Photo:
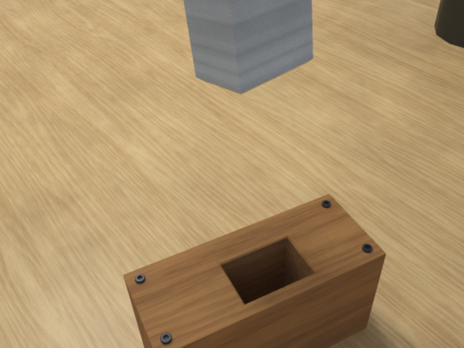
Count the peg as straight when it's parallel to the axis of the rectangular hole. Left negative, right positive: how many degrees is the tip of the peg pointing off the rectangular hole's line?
5°

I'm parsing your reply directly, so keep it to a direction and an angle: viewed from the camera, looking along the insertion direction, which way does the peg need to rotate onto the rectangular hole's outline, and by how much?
clockwise 16°

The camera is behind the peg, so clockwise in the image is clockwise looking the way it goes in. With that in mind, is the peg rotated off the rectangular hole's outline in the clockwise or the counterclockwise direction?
It's rotated off in the counterclockwise direction.

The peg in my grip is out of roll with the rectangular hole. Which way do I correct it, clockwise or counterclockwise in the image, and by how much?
Clockwise, by 16°.

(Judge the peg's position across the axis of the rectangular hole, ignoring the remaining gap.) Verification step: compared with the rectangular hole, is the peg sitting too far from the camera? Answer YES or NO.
YES

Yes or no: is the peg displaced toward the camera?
No

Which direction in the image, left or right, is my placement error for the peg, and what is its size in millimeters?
Left, 5 mm

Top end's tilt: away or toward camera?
away

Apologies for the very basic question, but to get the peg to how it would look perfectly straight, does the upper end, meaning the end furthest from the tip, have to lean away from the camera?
No
